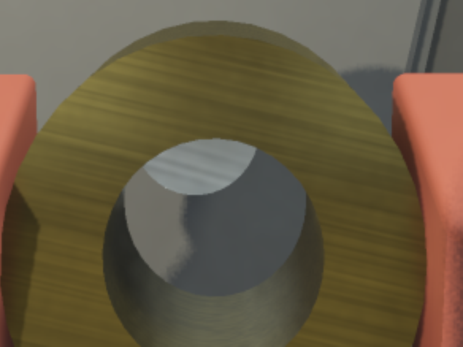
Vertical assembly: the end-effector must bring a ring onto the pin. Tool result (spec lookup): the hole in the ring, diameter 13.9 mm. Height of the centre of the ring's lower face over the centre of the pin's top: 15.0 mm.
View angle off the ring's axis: 13°
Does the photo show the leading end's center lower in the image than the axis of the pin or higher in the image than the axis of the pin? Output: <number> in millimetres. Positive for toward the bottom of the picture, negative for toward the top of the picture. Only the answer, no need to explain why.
3.2
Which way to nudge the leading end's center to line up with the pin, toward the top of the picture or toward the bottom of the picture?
Up
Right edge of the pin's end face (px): (259, 127)
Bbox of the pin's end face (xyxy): [131, 61, 259, 194]
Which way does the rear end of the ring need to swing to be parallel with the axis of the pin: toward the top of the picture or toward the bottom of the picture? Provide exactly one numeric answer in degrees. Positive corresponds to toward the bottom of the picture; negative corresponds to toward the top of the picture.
-1
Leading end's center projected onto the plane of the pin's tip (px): (218, 163)
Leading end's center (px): (215, 199)
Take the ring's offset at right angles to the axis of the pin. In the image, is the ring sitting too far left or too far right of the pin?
Right
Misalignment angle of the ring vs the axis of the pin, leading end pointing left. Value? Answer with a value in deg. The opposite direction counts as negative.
0
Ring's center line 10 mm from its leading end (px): (214, 235)
